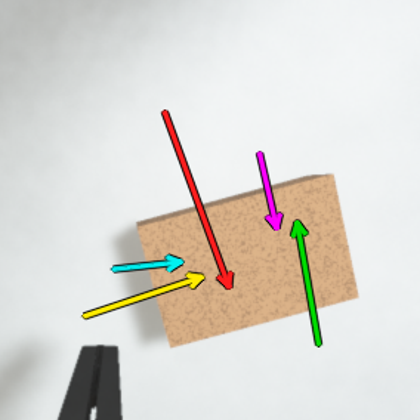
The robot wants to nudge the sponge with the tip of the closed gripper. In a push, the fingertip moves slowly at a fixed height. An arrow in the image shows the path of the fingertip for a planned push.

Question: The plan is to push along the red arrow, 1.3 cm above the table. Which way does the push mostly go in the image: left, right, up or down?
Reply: down

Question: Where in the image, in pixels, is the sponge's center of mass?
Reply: [242, 257]

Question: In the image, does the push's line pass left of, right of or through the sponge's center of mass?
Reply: Left of it

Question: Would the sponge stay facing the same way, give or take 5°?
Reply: No.
